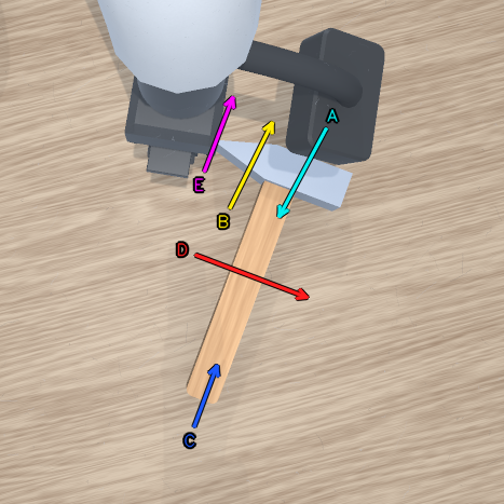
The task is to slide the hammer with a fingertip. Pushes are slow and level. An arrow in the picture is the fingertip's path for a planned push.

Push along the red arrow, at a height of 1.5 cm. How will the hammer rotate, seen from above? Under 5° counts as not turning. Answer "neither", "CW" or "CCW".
CCW
